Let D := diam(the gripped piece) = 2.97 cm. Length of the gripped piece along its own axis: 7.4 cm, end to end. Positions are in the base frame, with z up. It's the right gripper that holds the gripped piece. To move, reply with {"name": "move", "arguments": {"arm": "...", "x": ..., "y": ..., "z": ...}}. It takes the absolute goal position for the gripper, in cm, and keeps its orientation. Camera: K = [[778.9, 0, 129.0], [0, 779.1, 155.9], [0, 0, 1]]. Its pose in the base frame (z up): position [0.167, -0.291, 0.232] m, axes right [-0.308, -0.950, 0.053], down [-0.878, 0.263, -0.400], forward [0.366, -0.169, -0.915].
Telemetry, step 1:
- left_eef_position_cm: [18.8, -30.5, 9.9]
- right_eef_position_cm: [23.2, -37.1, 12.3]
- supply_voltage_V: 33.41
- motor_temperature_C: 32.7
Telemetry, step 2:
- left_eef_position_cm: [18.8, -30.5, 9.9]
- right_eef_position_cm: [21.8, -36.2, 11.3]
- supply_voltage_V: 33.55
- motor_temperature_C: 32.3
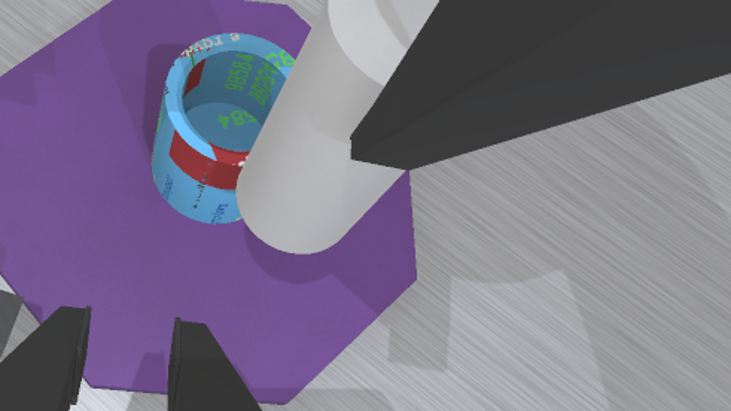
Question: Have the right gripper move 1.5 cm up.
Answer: {"name": "move", "arguments": {"arm": "right", "x": 21.8, "y": -36.2, "z": 12.8}}
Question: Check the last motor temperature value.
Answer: 32.3 C
